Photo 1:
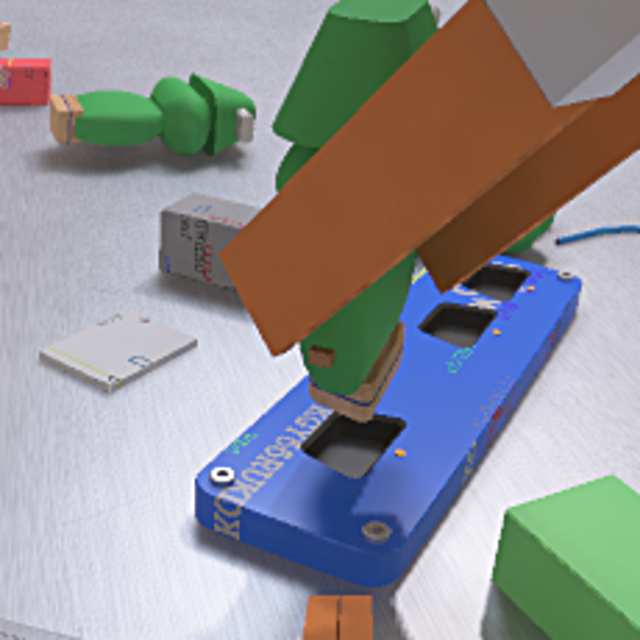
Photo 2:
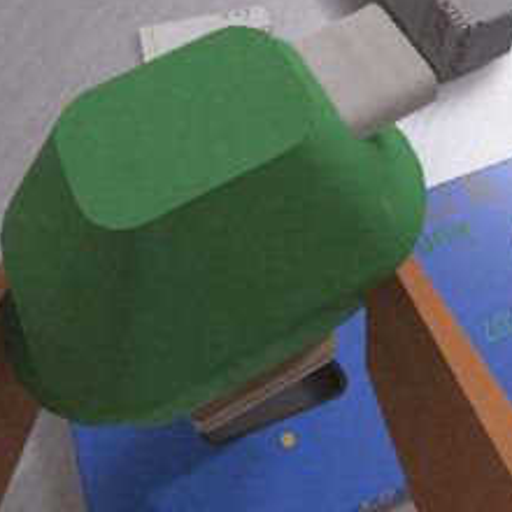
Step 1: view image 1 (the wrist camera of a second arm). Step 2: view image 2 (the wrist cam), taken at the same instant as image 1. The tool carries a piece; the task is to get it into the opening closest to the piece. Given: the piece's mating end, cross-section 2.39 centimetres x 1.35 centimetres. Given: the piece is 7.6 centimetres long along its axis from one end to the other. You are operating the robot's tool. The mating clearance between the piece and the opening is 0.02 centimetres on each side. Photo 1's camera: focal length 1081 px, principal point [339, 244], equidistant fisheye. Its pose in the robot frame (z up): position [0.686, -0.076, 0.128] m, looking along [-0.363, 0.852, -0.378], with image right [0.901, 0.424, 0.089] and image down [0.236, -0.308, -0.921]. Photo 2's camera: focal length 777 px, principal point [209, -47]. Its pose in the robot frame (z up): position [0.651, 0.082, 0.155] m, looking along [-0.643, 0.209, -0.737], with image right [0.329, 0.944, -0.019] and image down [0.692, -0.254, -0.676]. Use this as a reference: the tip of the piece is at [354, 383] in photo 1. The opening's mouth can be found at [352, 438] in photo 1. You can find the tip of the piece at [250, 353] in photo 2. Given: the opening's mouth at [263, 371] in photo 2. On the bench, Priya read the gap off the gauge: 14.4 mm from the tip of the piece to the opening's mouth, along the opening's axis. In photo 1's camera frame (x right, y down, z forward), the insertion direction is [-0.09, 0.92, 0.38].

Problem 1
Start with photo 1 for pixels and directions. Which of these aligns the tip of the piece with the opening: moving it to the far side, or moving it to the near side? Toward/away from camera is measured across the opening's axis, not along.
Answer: Far side

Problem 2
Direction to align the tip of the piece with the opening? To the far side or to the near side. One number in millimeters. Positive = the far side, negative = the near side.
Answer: 2.6
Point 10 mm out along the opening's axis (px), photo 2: [265, 354]
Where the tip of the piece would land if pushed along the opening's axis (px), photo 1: [347, 444]
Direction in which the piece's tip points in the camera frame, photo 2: [0.11, 0.64, 0.76]

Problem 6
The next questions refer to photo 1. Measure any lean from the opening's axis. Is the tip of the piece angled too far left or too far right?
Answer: Too far right

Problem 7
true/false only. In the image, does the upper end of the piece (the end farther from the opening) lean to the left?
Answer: true

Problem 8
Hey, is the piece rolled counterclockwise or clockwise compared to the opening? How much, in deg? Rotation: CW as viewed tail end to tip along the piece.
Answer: 6° counterclockwise

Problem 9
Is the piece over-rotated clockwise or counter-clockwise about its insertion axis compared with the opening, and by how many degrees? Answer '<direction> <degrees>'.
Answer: counter-clockwise 6
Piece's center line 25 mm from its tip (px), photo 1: [361, 273]
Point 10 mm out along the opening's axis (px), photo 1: [356, 397]

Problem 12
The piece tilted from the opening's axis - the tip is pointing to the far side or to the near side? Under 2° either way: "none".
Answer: Far side

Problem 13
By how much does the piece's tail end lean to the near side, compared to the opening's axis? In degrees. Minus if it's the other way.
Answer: 6
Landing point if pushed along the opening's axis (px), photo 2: [249, 378]
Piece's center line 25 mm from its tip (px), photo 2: [236, 305]
